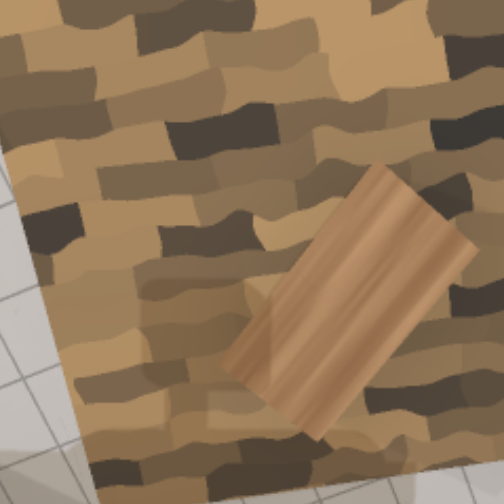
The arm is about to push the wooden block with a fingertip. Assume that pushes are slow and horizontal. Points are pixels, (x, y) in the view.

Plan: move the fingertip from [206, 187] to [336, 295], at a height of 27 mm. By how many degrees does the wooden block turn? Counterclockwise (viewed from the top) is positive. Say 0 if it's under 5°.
0
